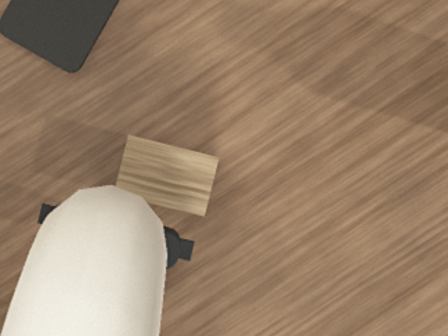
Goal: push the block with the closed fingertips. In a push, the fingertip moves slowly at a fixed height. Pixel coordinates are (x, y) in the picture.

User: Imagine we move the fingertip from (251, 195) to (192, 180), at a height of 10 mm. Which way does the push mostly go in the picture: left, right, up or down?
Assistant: left

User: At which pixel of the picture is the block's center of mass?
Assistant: (166, 175)

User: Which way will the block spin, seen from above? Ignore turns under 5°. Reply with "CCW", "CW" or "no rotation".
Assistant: no rotation
